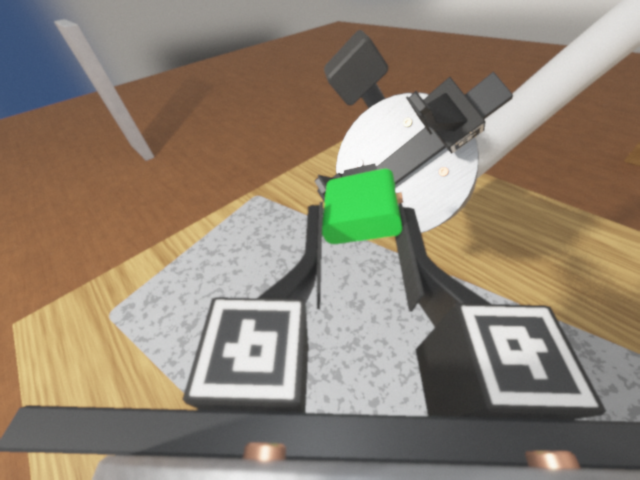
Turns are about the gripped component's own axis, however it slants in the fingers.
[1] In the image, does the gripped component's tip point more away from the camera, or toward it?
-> Away
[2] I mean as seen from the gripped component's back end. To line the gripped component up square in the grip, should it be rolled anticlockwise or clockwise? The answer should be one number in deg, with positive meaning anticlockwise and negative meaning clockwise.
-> -19
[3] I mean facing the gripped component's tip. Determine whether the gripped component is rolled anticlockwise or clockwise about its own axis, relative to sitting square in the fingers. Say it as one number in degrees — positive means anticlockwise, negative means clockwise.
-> -19
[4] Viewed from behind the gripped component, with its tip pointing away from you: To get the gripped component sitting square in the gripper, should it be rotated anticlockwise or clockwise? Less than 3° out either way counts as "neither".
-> Clockwise
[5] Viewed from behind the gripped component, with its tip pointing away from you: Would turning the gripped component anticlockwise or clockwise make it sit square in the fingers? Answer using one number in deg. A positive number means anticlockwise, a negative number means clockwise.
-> -19
